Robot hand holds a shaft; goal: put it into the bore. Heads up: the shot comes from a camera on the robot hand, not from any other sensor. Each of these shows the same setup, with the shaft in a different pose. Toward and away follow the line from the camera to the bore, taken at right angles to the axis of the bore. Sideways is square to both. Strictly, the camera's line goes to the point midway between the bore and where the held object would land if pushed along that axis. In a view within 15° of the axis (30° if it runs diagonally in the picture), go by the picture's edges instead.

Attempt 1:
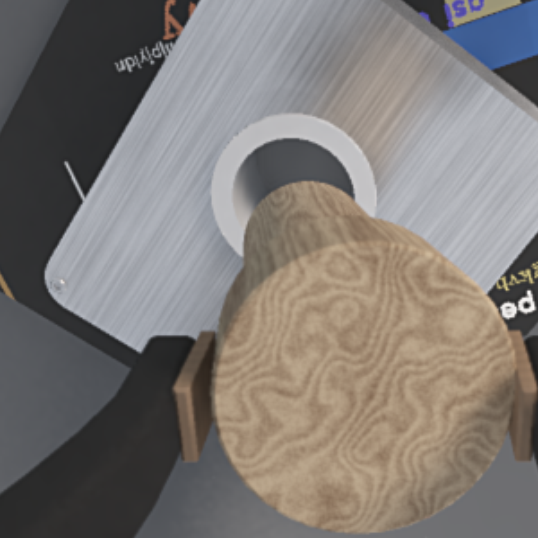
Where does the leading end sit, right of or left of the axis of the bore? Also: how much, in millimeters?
Right, 7 mm

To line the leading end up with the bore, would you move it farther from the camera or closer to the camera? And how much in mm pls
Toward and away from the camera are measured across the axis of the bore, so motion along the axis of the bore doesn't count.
Closer, 1 mm

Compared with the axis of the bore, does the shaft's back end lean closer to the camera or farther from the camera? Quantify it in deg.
Closer, 11.6°
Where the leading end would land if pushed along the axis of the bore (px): [318, 213]
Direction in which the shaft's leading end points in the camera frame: [-0.16, -0.30, 0.94]

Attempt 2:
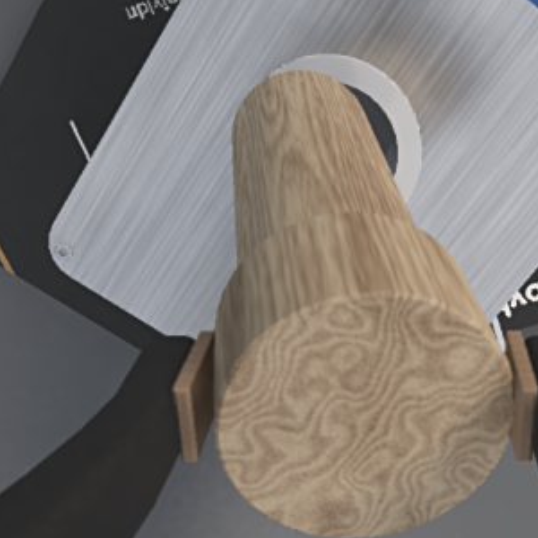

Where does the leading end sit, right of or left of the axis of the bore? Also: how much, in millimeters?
Left, 6 mm

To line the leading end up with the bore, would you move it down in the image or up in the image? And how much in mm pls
Down, 5 mm

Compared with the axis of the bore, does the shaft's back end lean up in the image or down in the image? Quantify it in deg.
Down, 6.7°
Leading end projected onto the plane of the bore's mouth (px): [303, 133]
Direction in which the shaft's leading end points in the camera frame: [-0.17, -0.54, 0.82]

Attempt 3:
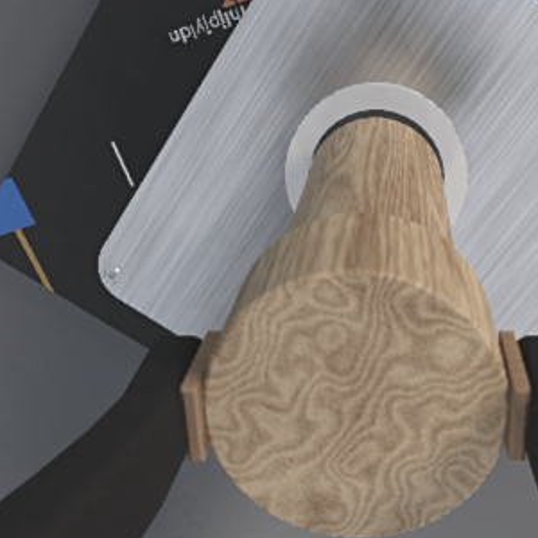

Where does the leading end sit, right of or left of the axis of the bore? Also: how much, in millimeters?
0 mm

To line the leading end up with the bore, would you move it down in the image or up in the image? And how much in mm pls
0 mm

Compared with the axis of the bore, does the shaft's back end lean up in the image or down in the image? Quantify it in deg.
0.0°
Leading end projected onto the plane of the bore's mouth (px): [376, 179]
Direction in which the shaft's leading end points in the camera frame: [0.00, -0.45, 0.89]

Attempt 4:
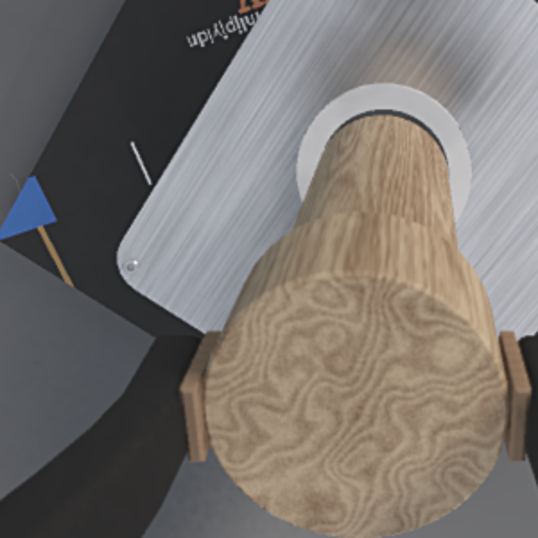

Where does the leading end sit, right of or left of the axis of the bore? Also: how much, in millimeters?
0 mm

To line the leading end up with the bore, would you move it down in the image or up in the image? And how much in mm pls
Down, 2 mm

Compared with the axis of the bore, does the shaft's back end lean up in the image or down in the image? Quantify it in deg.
Down, 1.0°
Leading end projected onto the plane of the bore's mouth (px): [384, 168]
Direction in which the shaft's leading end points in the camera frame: [0.02, -0.45, 0.89]
